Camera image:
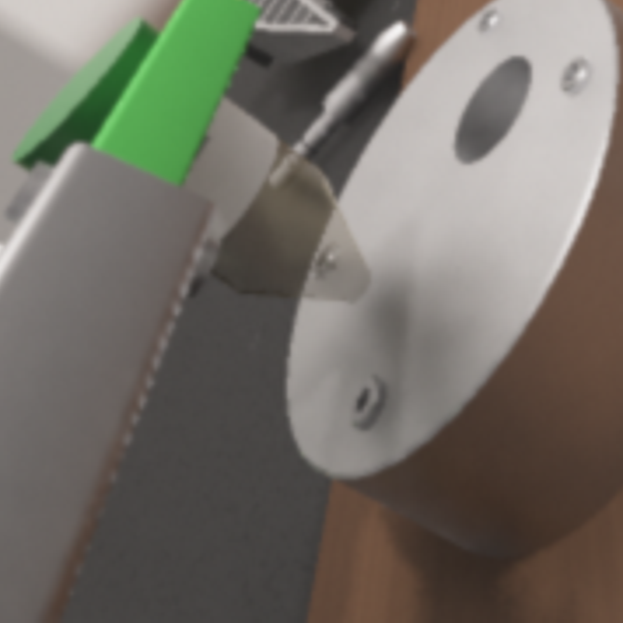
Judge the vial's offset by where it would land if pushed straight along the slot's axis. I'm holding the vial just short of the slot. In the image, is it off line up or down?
down

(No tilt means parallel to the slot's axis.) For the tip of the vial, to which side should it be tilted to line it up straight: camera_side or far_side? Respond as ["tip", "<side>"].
["tip", "camera_side"]

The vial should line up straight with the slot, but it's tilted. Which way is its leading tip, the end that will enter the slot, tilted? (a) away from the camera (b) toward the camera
a

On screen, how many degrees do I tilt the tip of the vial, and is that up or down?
3.7°, up
